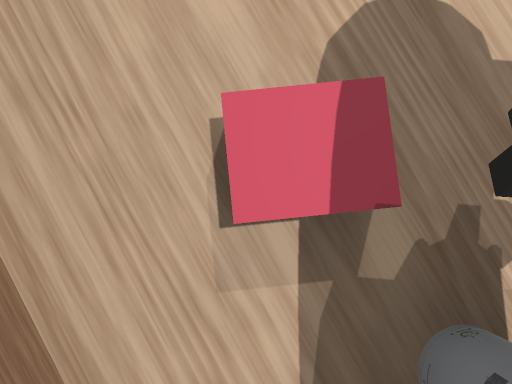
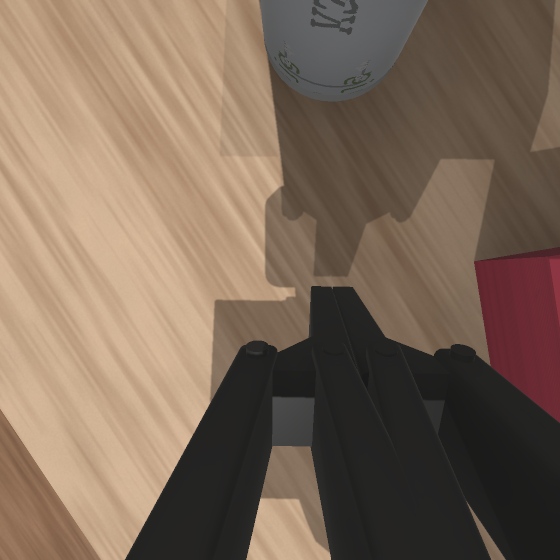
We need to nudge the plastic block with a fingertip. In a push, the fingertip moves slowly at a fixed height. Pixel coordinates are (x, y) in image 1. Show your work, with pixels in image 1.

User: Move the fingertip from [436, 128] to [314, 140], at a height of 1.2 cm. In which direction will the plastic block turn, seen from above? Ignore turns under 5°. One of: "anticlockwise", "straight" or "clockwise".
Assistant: Center of mass: [304, 156]
Looking along the push, its line passes 0.9 cm right of the center of mass.
Pushing on the right turns it counterclockwise.
Answer: anticlockwise
